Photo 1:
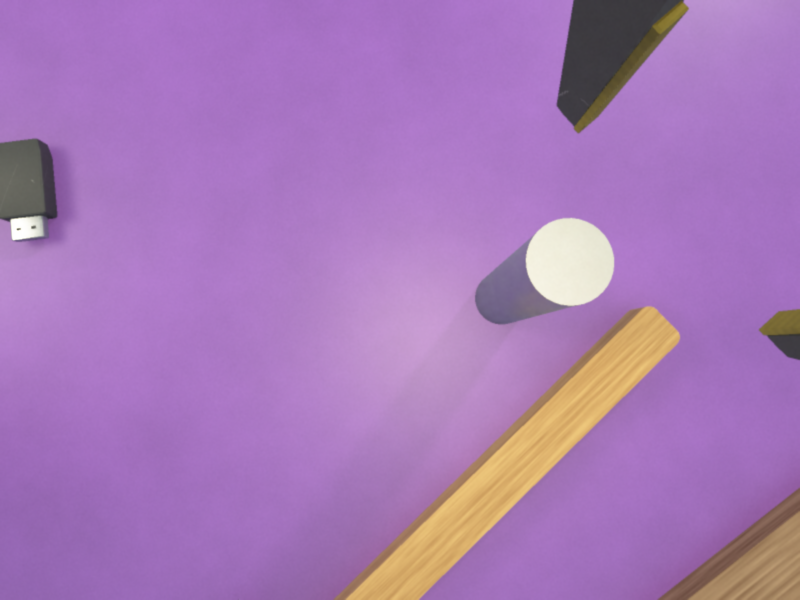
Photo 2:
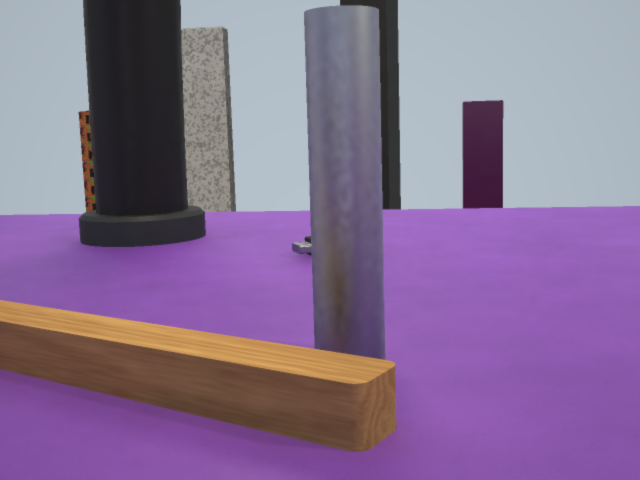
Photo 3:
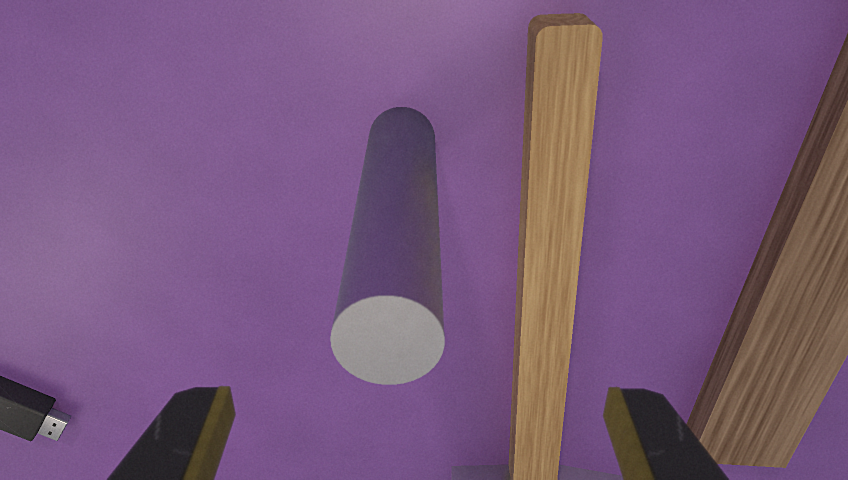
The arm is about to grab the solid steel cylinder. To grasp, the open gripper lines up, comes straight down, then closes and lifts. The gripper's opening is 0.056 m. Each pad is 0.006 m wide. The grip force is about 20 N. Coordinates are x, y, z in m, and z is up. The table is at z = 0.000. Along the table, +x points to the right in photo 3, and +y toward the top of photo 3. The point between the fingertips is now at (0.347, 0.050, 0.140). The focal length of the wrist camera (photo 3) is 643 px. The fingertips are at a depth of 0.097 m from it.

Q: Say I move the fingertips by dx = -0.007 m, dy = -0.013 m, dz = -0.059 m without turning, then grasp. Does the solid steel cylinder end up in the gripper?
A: Yes.

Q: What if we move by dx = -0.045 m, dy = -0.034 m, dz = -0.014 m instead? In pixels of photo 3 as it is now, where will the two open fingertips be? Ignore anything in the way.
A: (48, 474) and (334, 475)
